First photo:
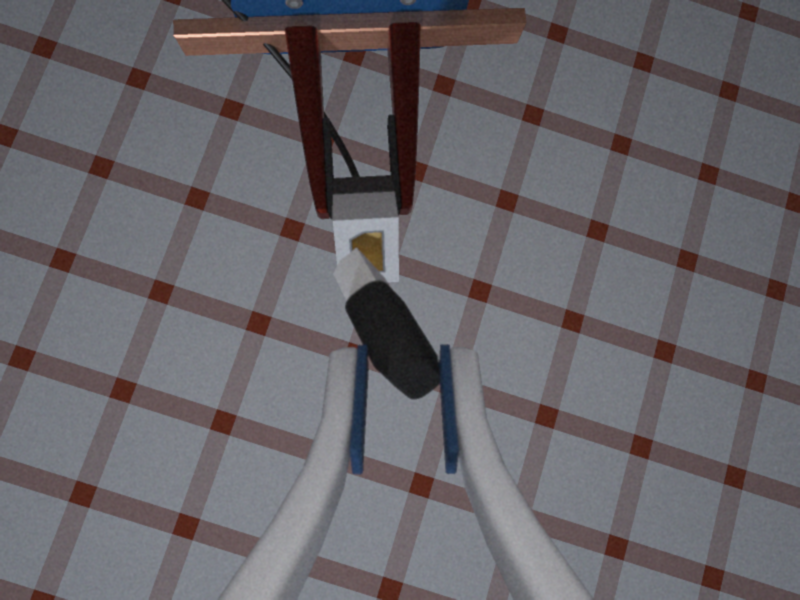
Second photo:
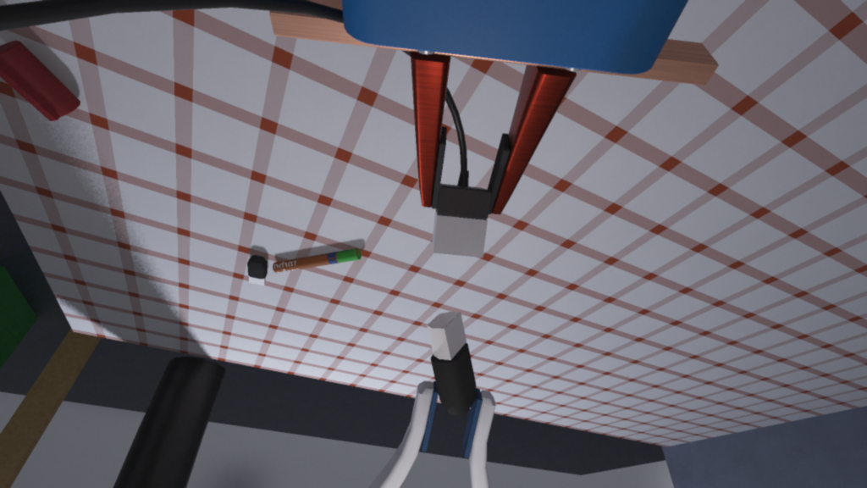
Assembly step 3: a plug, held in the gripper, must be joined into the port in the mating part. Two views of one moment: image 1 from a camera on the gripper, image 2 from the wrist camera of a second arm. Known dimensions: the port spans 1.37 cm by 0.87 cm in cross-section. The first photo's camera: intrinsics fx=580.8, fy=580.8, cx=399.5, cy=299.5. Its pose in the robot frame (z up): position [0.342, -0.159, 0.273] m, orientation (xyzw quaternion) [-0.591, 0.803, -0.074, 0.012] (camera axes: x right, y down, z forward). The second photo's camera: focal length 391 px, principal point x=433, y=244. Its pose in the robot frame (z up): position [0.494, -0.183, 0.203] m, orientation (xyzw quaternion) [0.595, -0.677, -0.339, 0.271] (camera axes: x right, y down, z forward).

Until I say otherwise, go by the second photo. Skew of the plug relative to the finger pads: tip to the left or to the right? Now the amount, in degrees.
left, 23°

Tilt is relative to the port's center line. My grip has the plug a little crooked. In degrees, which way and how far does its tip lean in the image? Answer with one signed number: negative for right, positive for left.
17°

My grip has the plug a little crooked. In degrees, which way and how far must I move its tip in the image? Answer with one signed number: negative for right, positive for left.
-17°

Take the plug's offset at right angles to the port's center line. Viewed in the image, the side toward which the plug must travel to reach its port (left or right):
Right

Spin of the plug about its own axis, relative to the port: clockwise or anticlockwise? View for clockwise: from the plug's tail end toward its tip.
anticlockwise

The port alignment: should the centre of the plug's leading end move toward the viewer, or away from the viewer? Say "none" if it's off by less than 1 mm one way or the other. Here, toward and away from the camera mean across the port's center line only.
away

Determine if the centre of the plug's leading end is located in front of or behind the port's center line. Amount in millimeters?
in front, 12.3 mm

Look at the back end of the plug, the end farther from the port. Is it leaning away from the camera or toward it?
Away
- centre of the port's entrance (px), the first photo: x=367, y=252
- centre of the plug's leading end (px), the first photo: x=357, y=273
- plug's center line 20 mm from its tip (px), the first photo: x=387, y=327
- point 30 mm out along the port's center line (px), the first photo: x=372, y=325
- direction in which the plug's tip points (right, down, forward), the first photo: [-0.38, -0.62, 0.68]
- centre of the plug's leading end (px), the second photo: x=442, y=319
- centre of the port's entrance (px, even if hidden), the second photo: x=455, y=249
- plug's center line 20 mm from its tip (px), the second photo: x=453, y=368
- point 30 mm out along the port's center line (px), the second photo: x=447, y=322
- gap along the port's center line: 24.2 mm
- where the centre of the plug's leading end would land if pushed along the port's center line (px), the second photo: x=449, y=254
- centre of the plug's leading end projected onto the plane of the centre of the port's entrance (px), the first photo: x=354, y=217
